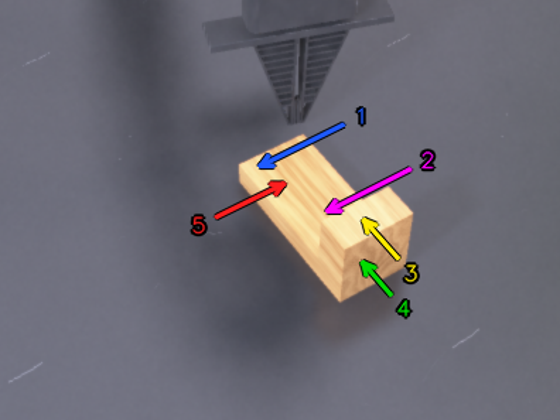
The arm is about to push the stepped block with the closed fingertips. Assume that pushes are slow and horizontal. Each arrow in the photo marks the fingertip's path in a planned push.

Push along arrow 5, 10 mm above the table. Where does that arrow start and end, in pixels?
From (216, 216) to (283, 184)

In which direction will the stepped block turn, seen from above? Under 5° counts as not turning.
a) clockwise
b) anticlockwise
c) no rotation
a
